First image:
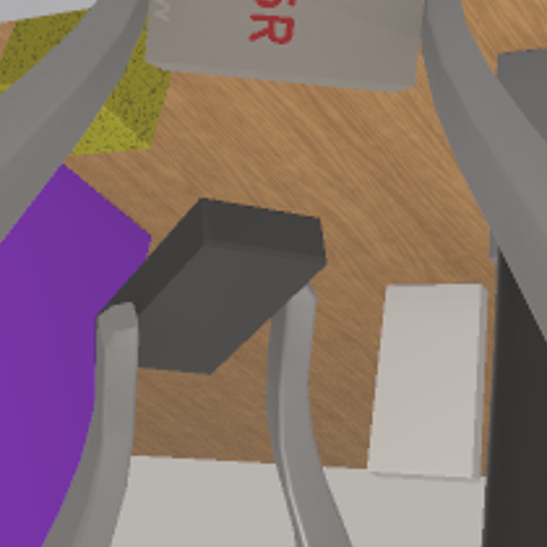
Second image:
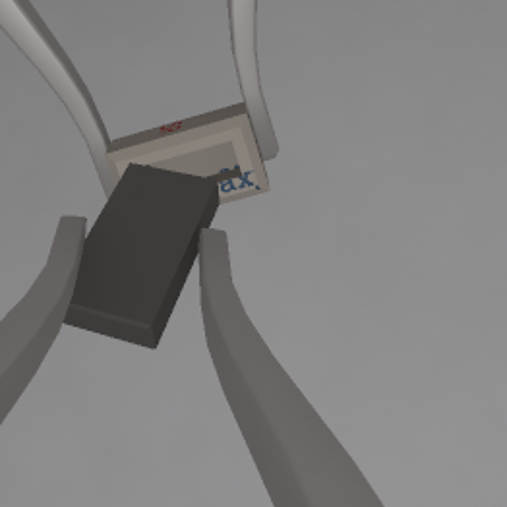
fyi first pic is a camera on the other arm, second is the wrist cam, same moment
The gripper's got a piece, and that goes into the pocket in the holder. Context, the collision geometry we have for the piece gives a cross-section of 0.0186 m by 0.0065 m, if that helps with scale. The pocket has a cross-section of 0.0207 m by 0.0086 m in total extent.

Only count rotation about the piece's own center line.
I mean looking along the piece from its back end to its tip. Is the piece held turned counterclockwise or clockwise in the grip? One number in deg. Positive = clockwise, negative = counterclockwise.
-11
